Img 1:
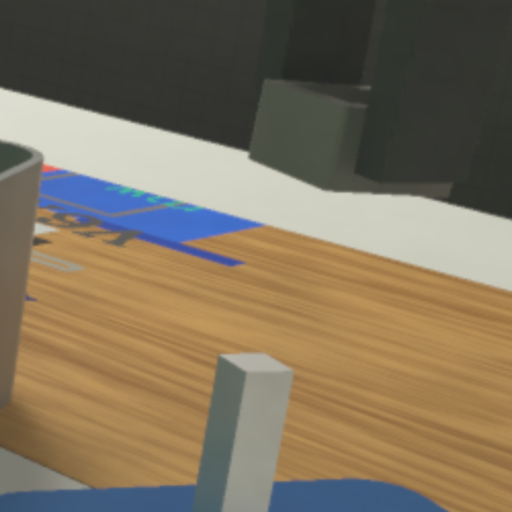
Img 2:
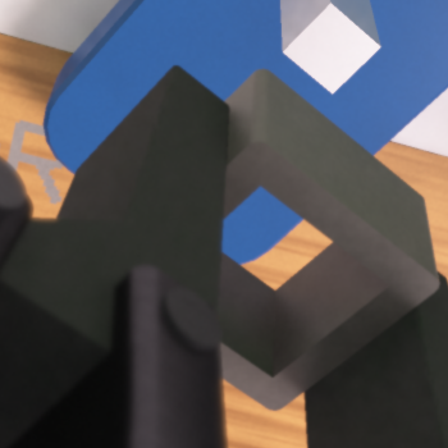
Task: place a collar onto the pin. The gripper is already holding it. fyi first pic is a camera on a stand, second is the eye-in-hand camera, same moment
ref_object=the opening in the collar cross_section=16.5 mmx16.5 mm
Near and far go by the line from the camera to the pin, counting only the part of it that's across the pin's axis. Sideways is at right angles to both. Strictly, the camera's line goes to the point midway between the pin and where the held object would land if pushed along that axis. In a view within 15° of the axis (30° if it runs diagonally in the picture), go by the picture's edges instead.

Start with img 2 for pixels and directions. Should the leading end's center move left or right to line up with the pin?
right

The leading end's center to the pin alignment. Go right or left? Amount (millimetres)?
8.7 mm right

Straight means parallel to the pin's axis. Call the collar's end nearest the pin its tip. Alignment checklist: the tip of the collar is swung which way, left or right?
right

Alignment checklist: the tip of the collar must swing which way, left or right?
left

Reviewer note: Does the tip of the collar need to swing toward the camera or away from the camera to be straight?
The tip needs to swing 2° away from the camera.

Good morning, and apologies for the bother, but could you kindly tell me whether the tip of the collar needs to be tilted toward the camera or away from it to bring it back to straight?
Away

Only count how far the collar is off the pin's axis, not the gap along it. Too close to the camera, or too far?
Too far.

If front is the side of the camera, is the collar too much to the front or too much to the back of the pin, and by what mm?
Too much to the back, 1.6 mm.

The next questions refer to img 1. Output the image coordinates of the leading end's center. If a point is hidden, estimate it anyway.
[345, 177]

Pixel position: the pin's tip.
[255, 362]

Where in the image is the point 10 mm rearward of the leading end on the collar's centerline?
[358, 120]

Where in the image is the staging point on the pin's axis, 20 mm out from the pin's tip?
[275, 255]

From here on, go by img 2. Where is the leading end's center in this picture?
[270, 204]

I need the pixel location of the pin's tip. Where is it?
[331, 49]

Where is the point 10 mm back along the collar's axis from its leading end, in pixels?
[268, 261]

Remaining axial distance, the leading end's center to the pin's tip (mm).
35.2 mm

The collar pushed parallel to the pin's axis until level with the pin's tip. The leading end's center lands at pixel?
[267, 66]

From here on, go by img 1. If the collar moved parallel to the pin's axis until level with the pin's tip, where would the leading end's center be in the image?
[308, 370]
